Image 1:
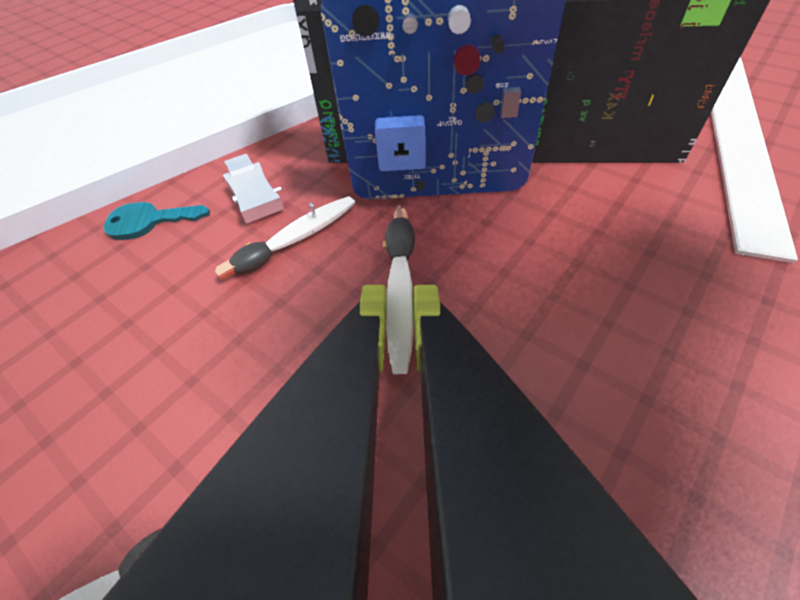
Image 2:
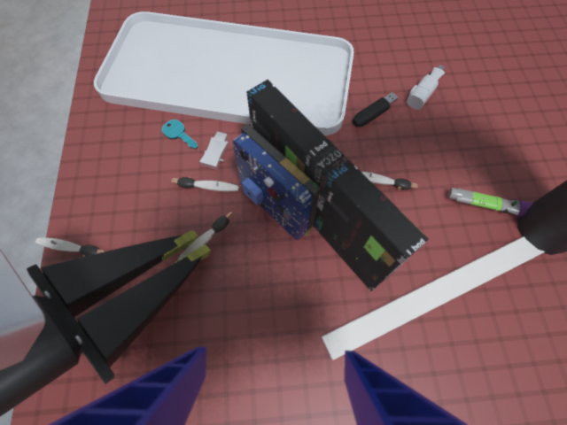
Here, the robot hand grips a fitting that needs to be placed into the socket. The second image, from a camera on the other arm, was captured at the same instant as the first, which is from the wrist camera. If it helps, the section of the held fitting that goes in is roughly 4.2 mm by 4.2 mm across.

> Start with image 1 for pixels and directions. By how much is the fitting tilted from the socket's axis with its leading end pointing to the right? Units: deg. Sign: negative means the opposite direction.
1
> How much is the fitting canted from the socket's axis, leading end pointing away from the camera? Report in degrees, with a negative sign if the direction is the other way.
-12
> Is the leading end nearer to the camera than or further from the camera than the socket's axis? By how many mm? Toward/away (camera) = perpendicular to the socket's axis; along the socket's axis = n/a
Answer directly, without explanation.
further, 11 mm
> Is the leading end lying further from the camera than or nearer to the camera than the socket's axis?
further
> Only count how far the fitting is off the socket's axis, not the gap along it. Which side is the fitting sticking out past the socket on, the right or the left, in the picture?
left
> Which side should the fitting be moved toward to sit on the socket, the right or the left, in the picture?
right
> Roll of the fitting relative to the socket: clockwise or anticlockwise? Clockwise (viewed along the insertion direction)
anticlockwise
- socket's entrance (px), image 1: [401, 149]
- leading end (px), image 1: [399, 208]
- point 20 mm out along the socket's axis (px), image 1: [402, 186]
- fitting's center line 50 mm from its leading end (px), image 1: [399, 349]
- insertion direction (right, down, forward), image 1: [-0.02, -0.79, 0.61]
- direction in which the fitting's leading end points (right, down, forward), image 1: [0.00, -0.90, 0.44]
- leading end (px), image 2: [232, 213]
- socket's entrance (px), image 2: [249, 193]
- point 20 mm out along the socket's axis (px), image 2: [229, 210]
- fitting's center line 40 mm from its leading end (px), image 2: [194, 248]
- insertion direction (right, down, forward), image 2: [0.72, -0.63, 0.29]
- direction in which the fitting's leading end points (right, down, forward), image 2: [0.73, -0.68, 0.09]
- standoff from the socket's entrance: 18 mm
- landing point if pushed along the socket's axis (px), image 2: [249, 198]
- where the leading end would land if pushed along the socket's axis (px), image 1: [399, 175]
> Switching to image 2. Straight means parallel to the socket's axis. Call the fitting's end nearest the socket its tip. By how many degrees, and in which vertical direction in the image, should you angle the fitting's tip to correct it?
3° down
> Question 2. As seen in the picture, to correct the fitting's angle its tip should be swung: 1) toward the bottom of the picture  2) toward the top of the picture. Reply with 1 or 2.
1
